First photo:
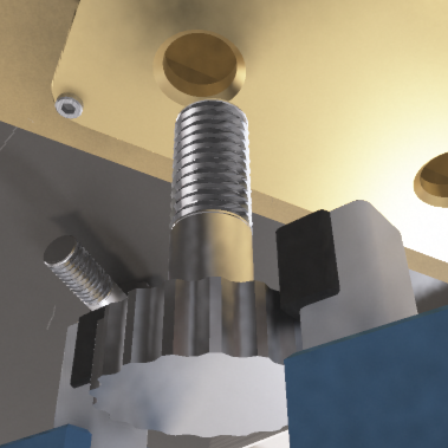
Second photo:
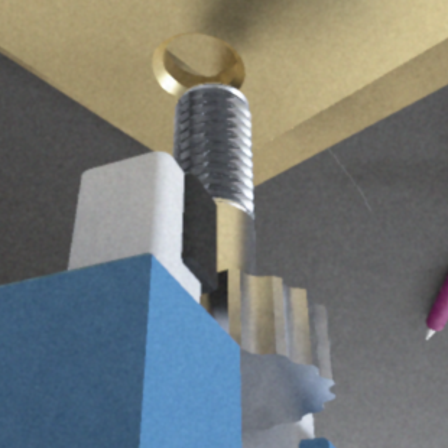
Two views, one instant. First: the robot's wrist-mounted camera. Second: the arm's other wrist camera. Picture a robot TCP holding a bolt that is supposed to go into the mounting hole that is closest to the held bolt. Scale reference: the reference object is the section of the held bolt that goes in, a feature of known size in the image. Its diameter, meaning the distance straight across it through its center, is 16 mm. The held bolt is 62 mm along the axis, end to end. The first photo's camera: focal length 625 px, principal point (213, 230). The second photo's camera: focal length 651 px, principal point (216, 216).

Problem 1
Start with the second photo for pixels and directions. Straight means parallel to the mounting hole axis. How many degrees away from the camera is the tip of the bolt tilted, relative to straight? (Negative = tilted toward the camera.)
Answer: 2°

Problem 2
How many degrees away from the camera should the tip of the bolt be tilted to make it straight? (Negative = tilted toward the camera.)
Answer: -2°

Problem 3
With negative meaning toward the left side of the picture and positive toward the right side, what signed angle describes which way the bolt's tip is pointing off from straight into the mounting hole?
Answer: -7°

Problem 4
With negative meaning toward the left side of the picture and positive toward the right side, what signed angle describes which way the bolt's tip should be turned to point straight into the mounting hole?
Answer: +7°

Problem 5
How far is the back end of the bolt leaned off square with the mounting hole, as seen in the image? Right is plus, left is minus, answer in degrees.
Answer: 7°

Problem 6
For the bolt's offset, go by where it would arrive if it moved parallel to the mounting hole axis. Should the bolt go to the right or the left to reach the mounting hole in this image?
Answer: The left

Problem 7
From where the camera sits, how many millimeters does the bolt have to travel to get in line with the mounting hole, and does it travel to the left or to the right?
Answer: 4.5 mm, to the left

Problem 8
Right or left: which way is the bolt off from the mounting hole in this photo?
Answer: It's off to the right.

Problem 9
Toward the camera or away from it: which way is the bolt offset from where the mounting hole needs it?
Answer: Toward

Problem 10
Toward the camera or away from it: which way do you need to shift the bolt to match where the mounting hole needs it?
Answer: Away
